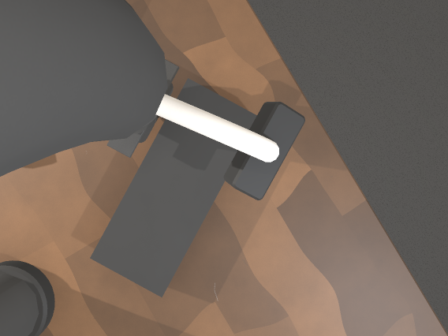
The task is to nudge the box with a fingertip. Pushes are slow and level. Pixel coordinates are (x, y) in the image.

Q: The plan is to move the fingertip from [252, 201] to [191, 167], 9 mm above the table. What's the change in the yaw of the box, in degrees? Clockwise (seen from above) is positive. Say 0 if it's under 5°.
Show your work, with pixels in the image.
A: In the image, it goes mostly left.
The center of mass is at [176, 186].
The push's line passes above the center of mass.
Pushing left, above the center of mass, turns it counterclockwise.
Answer: -16
